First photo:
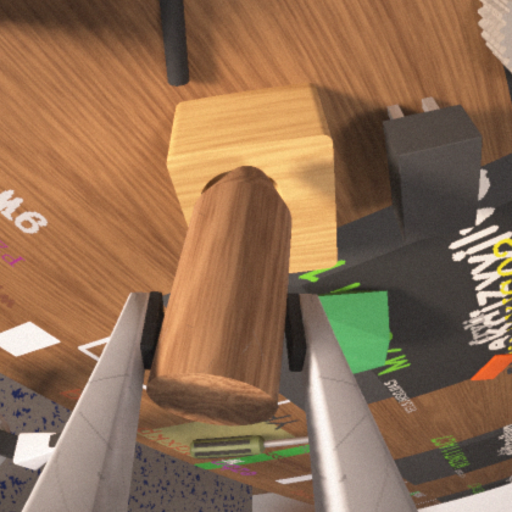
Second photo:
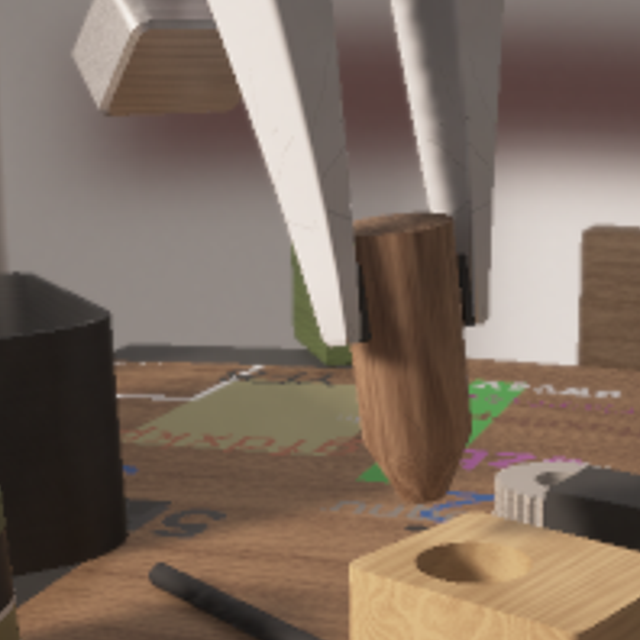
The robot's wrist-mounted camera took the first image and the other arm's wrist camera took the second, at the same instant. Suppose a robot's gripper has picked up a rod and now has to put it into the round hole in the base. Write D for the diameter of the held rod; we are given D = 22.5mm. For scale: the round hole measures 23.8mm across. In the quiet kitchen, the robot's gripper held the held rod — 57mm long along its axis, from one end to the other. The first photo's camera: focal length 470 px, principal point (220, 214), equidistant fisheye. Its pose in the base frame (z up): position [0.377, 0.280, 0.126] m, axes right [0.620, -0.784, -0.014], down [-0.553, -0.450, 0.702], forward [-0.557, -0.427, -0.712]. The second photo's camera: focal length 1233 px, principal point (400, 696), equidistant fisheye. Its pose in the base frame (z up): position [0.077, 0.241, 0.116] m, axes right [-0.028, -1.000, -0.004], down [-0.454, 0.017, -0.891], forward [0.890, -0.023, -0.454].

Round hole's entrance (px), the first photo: (241, 201)
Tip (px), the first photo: (248, 181)
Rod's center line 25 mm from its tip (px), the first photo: (235, 259)
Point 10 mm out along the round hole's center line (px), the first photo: (242, 226)
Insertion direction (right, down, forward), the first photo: [0.01, -0.70, 0.71]
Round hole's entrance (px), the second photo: (473, 562)
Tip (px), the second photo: (423, 494)
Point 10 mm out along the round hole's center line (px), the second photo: (474, 515)
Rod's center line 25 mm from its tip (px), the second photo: (411, 380)
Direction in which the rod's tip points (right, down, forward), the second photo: [0.10, 0.84, 0.53]
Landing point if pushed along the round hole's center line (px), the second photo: (423, 540)
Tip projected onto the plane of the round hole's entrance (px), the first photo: (247, 156)
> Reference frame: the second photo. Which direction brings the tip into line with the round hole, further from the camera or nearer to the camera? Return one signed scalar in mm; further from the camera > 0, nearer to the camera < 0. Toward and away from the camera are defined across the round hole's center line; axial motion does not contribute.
-12.7
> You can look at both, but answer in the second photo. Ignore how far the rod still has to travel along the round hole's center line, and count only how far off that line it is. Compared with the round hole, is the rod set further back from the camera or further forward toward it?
Further back
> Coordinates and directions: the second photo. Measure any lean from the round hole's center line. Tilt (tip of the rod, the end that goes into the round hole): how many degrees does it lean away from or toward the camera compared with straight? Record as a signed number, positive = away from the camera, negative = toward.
5.4°
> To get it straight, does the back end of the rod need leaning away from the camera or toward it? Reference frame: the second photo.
Away from the camera
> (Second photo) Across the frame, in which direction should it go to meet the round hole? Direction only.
right
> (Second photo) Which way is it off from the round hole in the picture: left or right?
Left
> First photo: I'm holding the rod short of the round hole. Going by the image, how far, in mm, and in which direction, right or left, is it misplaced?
2.0 mm, right
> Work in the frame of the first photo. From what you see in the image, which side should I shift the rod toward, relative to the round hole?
The left
